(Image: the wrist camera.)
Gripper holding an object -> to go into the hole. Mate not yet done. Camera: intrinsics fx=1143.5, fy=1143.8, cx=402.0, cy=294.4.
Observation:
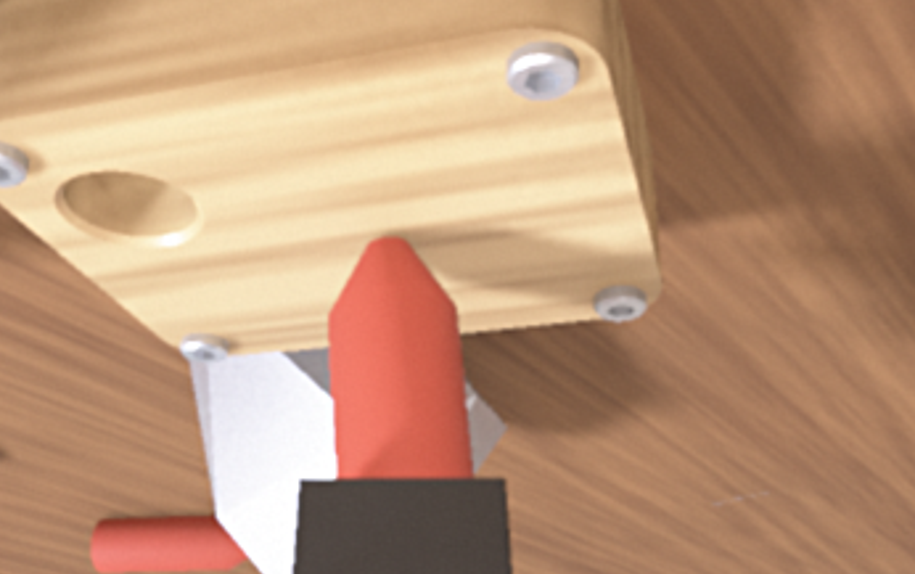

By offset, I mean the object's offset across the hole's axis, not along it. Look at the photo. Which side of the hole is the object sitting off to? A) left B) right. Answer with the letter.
B
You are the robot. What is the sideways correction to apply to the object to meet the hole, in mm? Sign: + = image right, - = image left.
-29.4 mm
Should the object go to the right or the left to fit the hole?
It should go to the left.
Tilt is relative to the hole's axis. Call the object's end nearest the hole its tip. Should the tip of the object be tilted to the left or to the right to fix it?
The tip should be tilted to the right.
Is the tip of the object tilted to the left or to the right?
The tip is tilted to the left.
